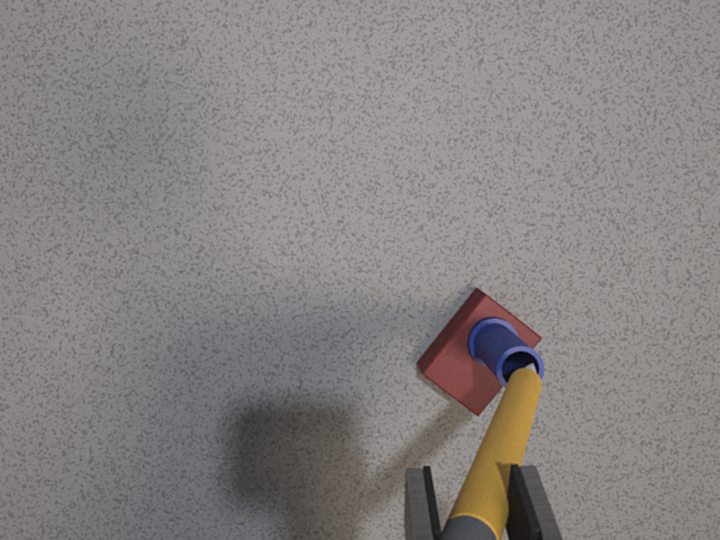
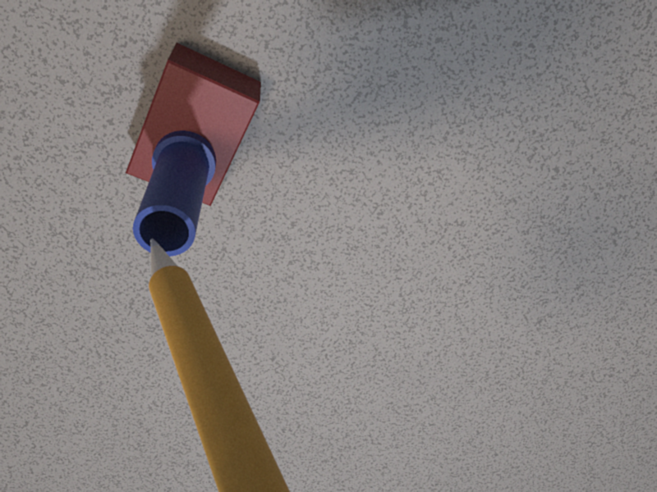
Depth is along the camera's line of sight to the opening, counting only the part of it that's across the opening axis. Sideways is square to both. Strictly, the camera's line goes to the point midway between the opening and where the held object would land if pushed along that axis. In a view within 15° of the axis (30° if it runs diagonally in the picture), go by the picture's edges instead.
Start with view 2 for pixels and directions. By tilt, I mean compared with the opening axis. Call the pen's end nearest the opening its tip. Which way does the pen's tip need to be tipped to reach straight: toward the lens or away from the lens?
Toward the lens, by 11.9°.
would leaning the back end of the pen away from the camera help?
yes
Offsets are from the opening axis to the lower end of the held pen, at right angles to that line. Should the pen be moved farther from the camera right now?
No
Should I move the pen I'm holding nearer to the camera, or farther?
I should move it nearer.
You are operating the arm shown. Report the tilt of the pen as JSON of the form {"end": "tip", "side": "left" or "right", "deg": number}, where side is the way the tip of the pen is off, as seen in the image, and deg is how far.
{"end": "tip", "side": "left", "deg": 17.1}
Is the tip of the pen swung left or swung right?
It's swung left.
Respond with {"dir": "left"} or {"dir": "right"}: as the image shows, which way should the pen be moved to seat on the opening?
{"dir": "right"}
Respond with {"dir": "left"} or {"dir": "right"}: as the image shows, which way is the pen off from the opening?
{"dir": "left"}
